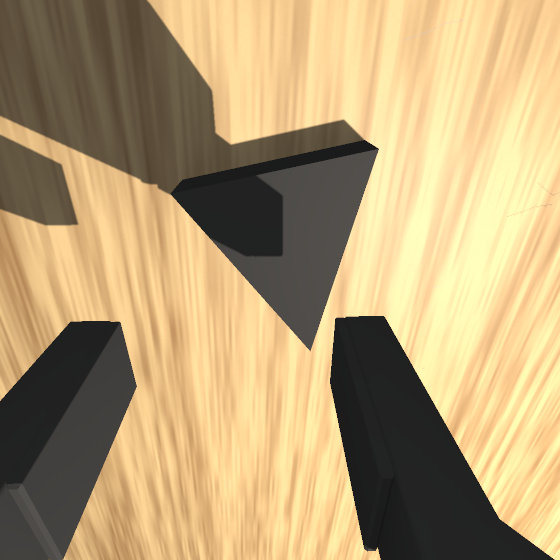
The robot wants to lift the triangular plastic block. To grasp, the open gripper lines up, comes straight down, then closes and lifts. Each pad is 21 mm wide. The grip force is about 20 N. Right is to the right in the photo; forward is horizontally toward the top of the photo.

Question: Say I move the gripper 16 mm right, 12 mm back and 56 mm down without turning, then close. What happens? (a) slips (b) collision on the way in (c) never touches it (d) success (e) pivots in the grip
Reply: d

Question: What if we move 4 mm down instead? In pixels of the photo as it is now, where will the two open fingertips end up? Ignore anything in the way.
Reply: [135, 343] and [329, 339]

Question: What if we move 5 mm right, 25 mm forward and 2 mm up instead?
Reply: [126, 267] and [362, 263]
